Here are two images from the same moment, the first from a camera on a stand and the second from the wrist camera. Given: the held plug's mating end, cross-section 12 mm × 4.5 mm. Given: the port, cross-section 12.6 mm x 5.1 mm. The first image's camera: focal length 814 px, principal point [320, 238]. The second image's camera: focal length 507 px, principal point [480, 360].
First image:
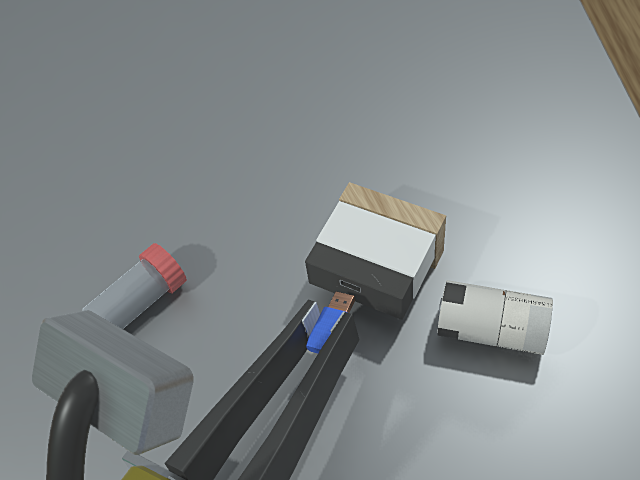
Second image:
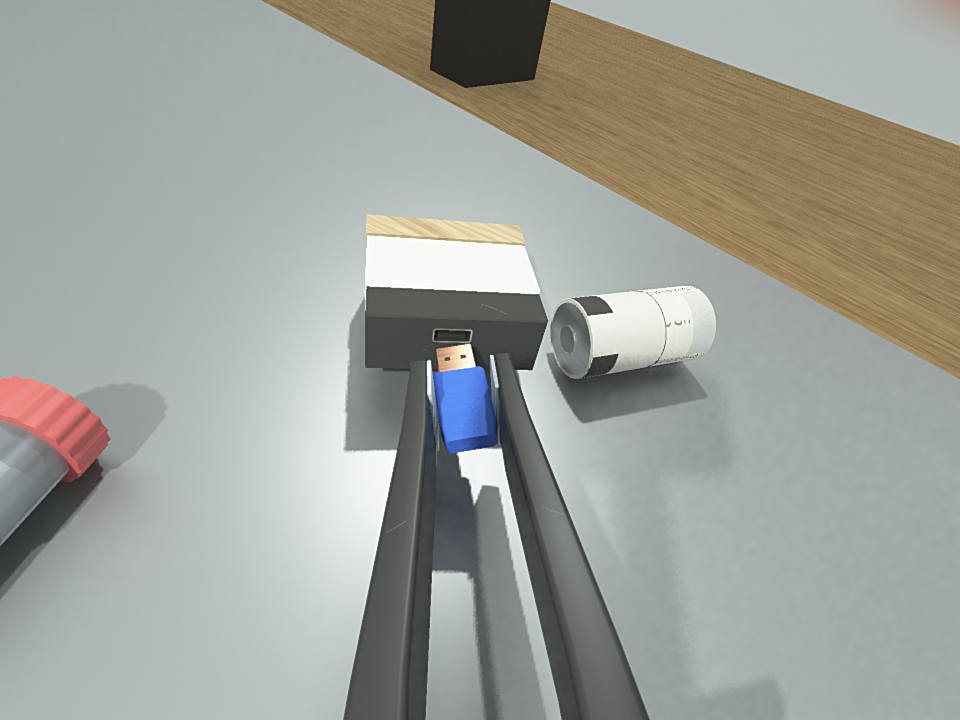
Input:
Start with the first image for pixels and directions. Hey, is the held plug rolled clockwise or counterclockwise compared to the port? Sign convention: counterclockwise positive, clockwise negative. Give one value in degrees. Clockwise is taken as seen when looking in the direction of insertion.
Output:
+11
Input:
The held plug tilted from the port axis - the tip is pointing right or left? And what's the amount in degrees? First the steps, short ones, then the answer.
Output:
Tip at [345, 295]
30 mm back along its center line: [324, 338]
If it were straight, that would be at [322, 337]
The difference has a component of 2.3 px right
At about 1.78 px/mm, that's 2.3 / 1.78 = 1.3 mm
Its tail end leans asin(1.3 / 30) = 2° that way, so its tip points left
Answer: Left, 2°
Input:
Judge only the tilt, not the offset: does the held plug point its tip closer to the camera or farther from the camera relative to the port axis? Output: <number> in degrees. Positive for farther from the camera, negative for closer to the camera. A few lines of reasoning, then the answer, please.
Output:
If it were straight, the held plug would be seen about 64° from end-on
It's seen about 64° from end-on
Its tail end leans 64 - 64 = 0°
Answer: 0
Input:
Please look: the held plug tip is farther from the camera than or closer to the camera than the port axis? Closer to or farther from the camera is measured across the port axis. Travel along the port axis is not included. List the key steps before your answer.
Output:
The first image: tip at [345, 295], port at [350, 286]
The second image: tip at [453, 350], port at [452, 335]
Let g be the gap along the axis, d the offset away from the first image's camera, and s the offset to the right in the first image
s ≈ 0.3 mm
In the first image it looks 6.0 mm out along the axis: 0.9 g + 0.44 d = 6.0
In the second image it looks -0.3 mm across the axis (right is positive): -0.49 d + 0.87 s = -0.3
Solving: g = 6.1 mm, d = 1.1 mm
Answer: Farther
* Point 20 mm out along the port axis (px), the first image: [335, 313]
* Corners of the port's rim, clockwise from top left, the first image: [340, 280], [359, 287], [360, 292], [340, 284]
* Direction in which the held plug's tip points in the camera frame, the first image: [0.41, -0.77, 0.49]
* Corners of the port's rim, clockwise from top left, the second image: [434, 329], [471, 330], [469, 341], [433, 340]
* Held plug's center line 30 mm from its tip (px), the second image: [467, 419]
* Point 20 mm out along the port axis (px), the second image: [458, 377]
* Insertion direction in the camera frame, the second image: [-0.13, -0.70, 0.70]
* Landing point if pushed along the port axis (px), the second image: [451, 338]
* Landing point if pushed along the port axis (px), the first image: [350, 287]
